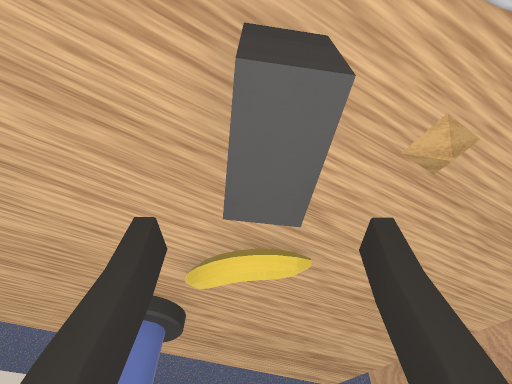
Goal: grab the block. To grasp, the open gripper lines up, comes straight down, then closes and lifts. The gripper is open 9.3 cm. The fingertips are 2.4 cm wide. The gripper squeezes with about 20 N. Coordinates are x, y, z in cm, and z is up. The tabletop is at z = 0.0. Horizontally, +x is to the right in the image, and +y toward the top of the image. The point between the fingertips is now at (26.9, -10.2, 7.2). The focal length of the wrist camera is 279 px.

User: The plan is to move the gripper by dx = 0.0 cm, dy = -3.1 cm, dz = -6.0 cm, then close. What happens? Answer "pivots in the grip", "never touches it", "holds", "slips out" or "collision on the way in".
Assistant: never touches it

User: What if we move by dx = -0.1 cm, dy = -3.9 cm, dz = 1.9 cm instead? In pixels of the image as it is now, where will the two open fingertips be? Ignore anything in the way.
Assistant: (168, 313) and (353, 315)

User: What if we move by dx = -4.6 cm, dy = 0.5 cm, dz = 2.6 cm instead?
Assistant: (21, 276) and (262, 278)

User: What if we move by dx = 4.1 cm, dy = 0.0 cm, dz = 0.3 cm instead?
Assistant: (251, 240) and (459, 241)
